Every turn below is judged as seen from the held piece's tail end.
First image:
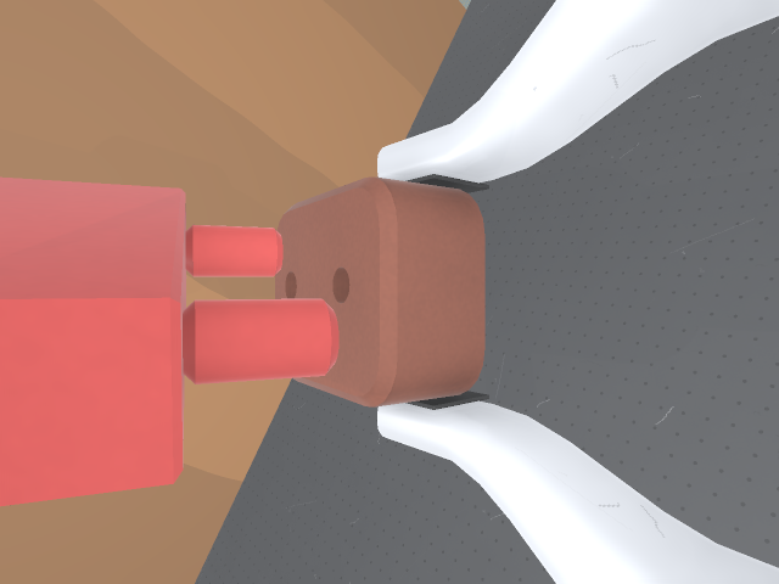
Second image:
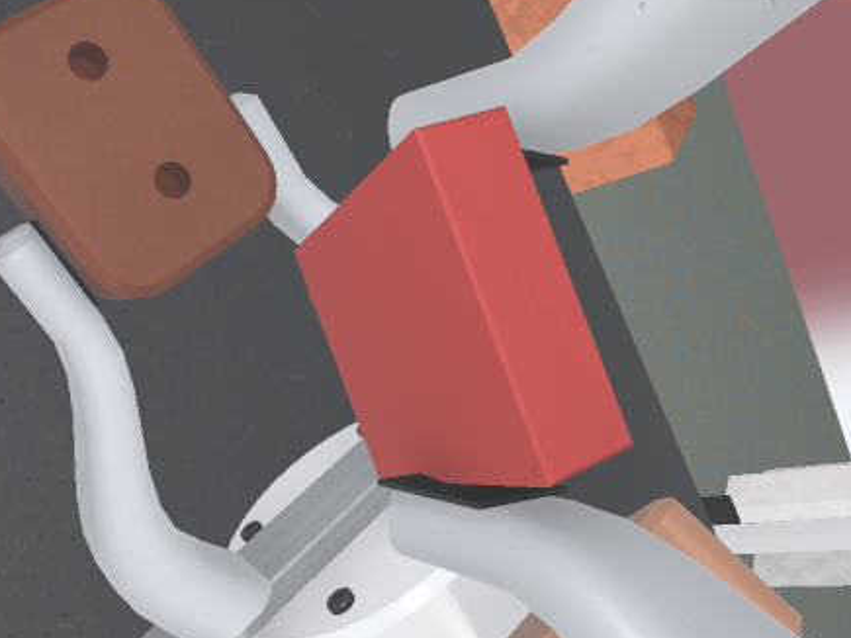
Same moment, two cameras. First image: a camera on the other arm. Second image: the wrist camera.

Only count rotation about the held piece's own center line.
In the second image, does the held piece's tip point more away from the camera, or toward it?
Away
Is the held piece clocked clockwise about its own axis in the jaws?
No
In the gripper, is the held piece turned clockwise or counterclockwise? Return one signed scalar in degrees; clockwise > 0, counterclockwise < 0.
-19
